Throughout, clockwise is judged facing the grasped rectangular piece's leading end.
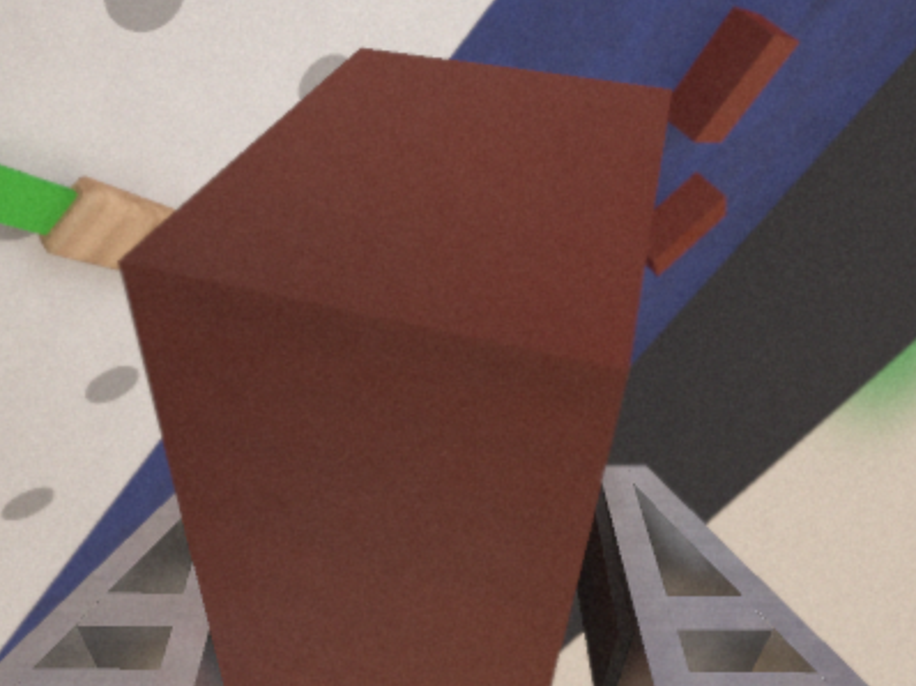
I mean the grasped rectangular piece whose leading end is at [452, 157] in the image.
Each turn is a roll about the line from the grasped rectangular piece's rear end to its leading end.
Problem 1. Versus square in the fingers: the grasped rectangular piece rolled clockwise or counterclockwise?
Clockwise
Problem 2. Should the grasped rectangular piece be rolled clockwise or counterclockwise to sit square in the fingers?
Counterclockwise
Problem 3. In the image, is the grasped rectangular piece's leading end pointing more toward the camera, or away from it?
Toward
